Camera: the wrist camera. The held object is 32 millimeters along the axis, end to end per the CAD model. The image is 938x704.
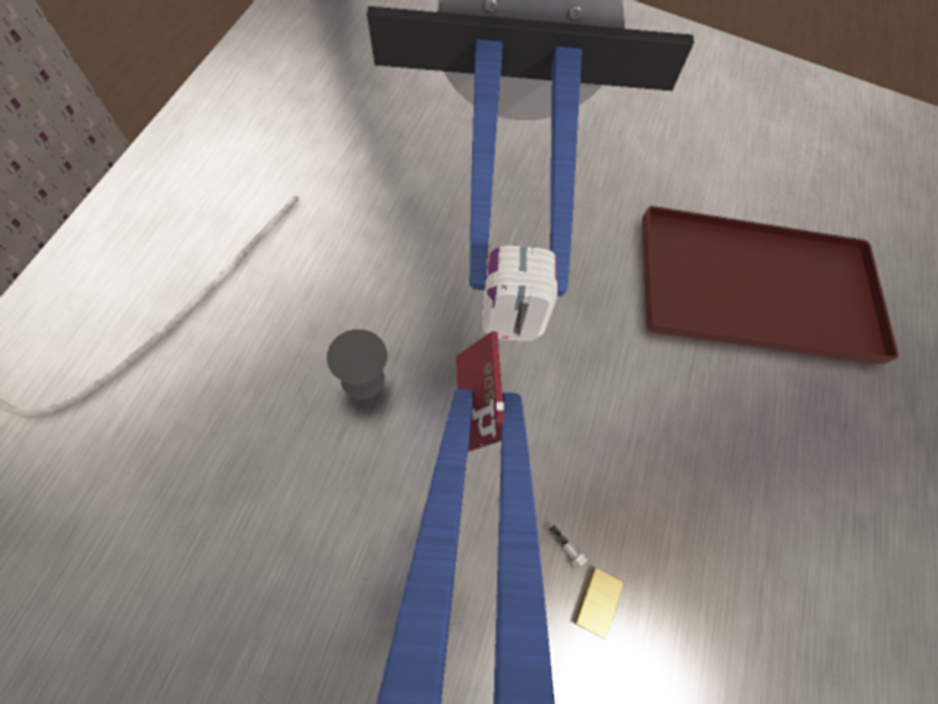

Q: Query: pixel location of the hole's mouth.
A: (520, 320)
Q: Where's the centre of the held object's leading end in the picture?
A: (475, 344)
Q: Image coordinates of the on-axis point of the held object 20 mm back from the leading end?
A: (479, 406)
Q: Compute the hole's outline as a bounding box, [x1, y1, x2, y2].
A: [511, 302, 529, 336]
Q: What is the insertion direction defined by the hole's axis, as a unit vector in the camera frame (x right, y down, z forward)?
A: [0.07, -0.91, 0.40]
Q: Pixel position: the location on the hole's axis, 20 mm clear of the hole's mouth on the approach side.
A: (518, 377)
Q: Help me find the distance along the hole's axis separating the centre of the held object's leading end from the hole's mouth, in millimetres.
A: 11.7 mm
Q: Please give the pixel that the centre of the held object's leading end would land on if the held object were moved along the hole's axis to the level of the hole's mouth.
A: (478, 311)
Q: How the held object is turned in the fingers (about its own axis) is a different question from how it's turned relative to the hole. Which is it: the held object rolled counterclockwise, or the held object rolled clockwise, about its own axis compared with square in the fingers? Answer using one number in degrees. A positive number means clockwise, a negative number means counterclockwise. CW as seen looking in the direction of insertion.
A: 29
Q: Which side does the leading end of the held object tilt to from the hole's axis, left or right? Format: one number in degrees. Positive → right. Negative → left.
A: -7
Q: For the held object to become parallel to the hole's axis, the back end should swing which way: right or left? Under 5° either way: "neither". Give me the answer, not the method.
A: Left
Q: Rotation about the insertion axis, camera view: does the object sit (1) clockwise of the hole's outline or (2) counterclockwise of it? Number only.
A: 1
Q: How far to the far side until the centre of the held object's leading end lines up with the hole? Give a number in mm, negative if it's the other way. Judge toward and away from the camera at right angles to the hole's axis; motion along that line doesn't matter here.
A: 5.2
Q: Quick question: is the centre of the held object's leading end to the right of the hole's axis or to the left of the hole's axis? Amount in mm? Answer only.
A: Left, 13.9 mm
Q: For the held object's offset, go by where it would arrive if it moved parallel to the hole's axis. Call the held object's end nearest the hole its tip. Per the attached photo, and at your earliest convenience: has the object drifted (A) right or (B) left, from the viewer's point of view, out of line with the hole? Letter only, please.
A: B
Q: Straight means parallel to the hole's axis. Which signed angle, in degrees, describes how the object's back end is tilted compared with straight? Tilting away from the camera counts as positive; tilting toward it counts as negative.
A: +4°
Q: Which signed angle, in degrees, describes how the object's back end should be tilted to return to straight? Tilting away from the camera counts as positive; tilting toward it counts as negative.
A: -4°
